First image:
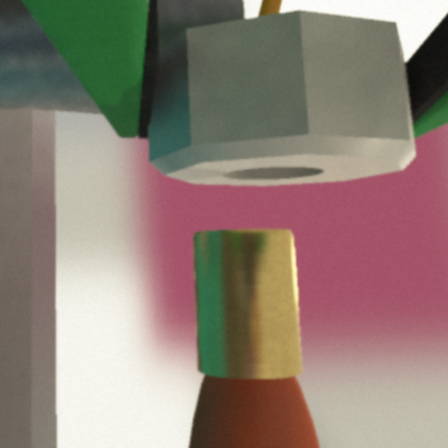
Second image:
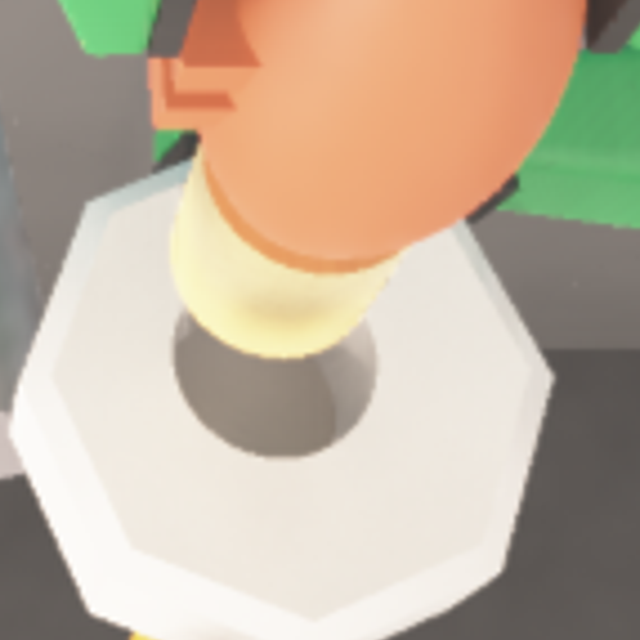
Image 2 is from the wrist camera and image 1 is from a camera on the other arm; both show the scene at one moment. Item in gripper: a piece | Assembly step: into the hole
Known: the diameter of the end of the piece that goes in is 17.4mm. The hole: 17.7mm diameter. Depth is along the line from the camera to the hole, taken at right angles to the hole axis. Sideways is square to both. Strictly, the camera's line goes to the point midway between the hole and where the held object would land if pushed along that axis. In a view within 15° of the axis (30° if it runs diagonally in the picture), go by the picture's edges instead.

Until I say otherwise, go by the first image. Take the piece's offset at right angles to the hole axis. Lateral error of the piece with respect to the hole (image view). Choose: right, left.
Left
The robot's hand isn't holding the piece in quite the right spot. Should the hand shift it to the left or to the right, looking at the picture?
It should shift it to the right.
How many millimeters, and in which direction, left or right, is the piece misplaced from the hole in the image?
6 mm, left
